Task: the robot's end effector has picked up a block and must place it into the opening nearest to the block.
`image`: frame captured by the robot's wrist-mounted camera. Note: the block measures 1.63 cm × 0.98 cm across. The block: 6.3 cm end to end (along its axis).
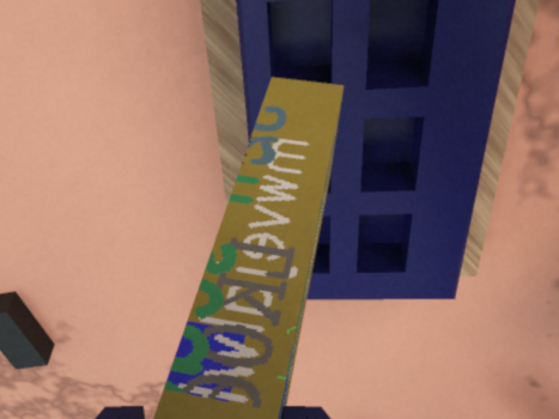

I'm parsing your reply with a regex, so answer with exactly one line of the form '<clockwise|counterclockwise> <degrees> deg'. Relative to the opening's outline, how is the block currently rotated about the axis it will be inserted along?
clockwise 7 deg
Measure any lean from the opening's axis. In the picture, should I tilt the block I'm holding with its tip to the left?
Yes
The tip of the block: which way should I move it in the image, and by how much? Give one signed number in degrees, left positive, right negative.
8°
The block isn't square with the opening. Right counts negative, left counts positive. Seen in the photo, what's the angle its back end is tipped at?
8°
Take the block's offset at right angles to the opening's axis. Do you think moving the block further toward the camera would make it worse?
Yes
